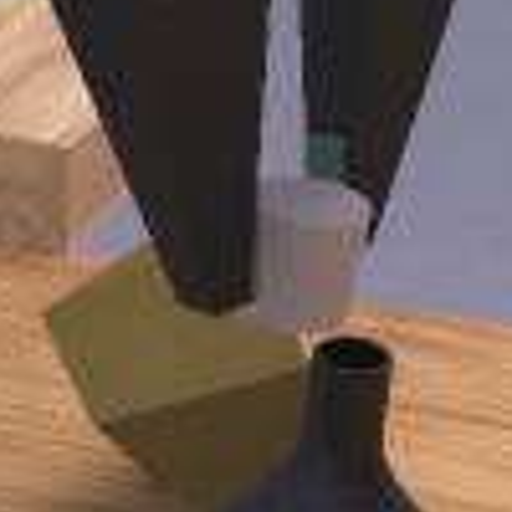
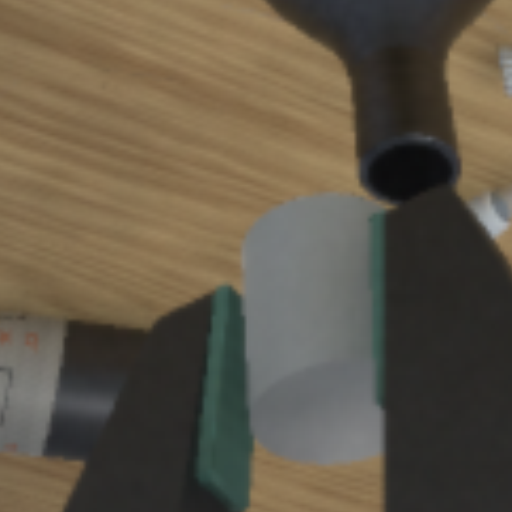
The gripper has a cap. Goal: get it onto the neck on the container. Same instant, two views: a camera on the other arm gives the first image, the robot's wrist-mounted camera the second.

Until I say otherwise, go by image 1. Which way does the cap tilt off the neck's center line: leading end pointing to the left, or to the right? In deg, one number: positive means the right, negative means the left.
-4
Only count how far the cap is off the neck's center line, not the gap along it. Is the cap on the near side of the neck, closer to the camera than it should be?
Yes
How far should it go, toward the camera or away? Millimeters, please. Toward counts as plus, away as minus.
-3.4 mm
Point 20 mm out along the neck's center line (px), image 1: (369, 225)
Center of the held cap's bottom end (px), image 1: (289, 306)
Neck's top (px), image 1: (352, 354)
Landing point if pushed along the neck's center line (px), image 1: (283, 357)
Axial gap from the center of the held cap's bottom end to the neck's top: 0.82 cm
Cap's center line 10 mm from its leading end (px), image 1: (301, 241)
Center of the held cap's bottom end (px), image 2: (321, 243)
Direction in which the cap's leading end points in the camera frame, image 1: [-0.09, 0.87, 0.49]
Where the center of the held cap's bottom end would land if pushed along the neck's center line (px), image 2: (318, 172)
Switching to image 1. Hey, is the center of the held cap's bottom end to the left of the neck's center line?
Yes
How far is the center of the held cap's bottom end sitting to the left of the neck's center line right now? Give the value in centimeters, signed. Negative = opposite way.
0.95
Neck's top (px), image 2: (410, 173)
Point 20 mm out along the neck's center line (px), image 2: (433, 362)
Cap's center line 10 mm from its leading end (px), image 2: (333, 344)
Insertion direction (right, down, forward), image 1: [-0.02, 0.88, 0.48]
